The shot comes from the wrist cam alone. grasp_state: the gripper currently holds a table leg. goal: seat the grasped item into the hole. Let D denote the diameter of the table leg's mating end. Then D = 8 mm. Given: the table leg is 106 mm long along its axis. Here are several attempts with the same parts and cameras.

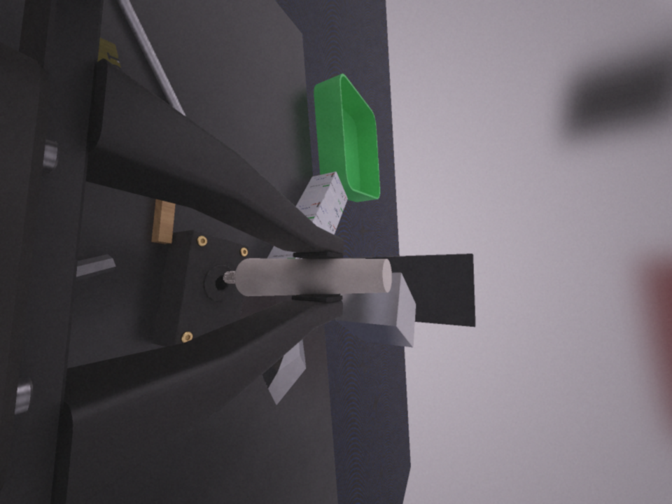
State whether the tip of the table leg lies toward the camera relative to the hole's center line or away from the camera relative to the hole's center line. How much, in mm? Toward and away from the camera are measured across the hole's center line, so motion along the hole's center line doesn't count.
4.2 mm away

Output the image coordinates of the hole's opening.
(222, 283)

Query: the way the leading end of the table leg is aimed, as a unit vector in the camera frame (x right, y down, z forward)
[-0.88, 0.05, 0.47]

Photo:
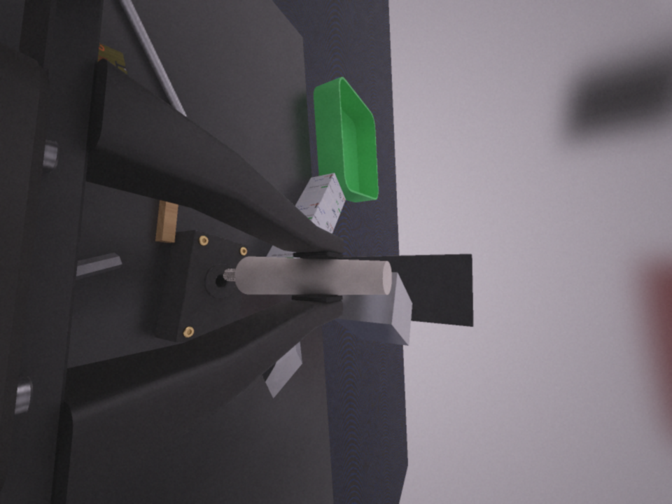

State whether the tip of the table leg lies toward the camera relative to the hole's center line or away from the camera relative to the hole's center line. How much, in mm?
0.9 mm toward

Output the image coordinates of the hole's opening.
(222, 281)

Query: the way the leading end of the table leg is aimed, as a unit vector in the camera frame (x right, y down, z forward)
[-0.88, 0.02, 0.47]

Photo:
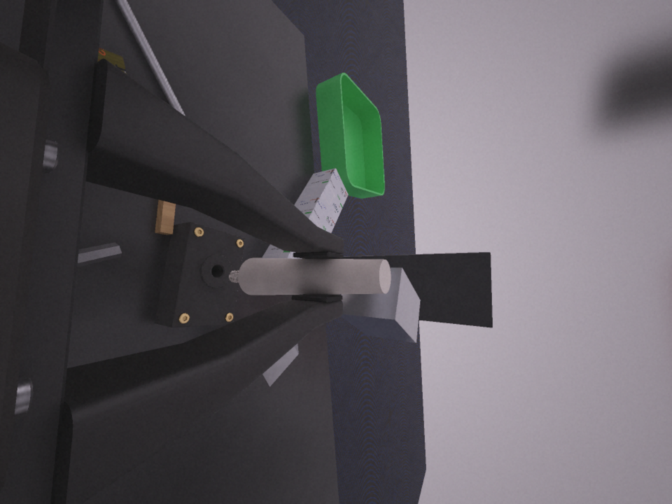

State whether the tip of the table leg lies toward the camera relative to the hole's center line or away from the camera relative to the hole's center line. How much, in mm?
1.9 mm away

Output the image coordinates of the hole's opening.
(218, 271)

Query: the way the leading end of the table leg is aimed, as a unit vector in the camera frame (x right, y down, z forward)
[-0.85, 0.04, 0.52]

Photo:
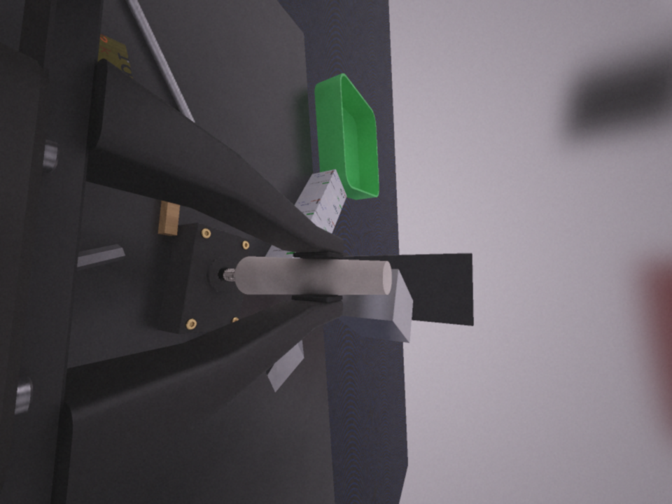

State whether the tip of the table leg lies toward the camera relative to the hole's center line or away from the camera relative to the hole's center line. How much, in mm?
1.3 mm toward

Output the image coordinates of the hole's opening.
(224, 274)

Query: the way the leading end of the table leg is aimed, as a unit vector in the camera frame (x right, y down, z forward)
[-0.88, 0.02, 0.47]

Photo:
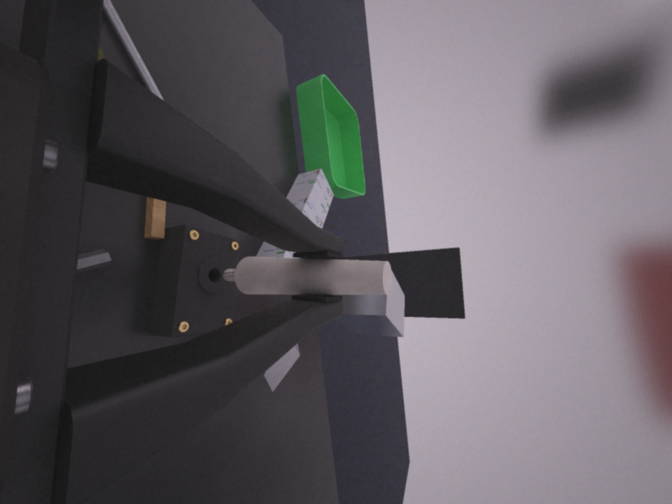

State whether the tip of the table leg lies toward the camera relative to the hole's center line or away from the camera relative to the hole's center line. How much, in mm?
1.9 mm away

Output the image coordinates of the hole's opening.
(215, 275)

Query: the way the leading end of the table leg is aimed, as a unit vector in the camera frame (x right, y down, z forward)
[-0.88, 0.02, 0.47]

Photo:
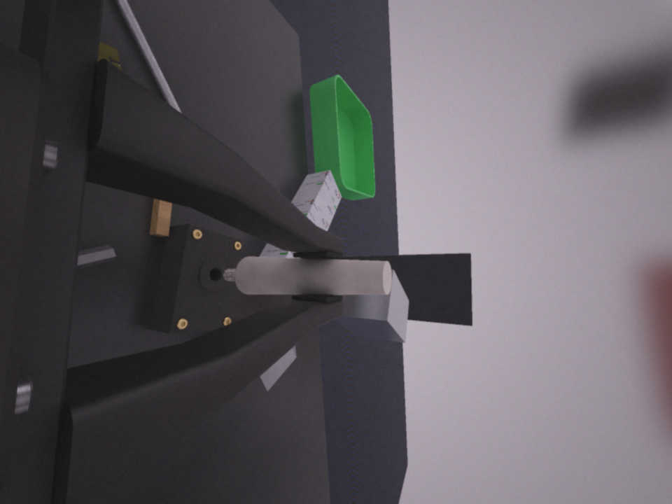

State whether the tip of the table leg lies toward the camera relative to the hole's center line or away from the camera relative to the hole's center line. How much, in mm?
0.0 mm

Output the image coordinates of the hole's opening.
(216, 274)

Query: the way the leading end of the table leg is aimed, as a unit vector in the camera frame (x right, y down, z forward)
[-0.88, 0.02, 0.47]

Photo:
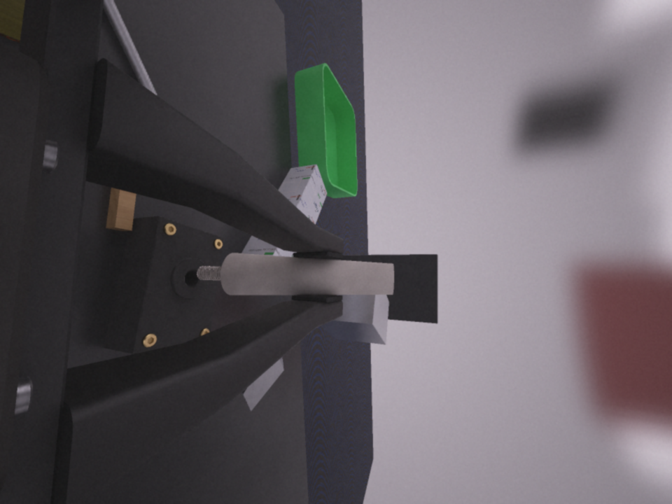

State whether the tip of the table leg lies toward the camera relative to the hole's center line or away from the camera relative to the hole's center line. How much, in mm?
1.9 mm away

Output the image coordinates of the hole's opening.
(192, 278)

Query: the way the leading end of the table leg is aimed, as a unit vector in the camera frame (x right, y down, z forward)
[-0.99, -0.02, 0.17]

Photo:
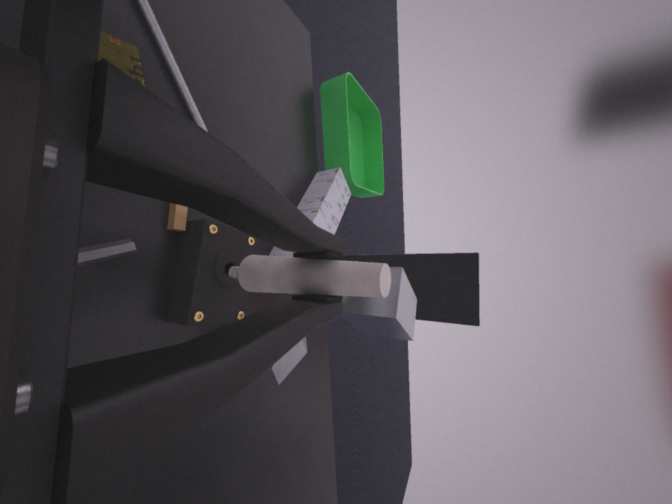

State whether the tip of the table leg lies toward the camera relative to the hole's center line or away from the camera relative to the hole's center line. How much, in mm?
2.4 mm toward

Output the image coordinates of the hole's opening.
(230, 269)

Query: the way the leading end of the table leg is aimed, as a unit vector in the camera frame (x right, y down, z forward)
[-0.85, 0.00, 0.52]
